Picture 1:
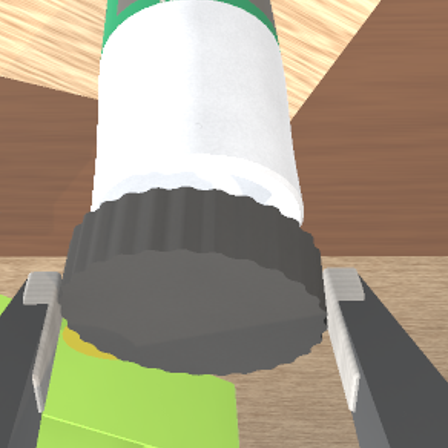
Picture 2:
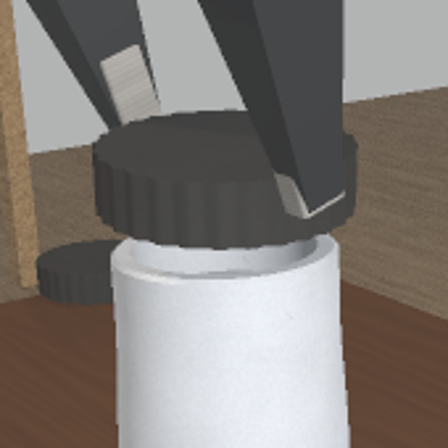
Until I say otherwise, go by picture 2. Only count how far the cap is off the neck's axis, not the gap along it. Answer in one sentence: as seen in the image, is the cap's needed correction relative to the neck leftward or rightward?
Its needed correction is leftward.
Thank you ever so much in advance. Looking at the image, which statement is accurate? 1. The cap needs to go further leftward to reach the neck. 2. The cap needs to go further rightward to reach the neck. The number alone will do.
1
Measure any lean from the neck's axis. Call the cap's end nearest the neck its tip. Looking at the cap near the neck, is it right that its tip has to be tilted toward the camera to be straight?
Yes
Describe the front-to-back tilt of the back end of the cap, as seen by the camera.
Leaning toward the camera
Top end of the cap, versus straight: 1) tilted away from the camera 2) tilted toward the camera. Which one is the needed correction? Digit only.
1
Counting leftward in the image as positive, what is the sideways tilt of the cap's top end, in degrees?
-2°
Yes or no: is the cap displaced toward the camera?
Yes
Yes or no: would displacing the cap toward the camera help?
No
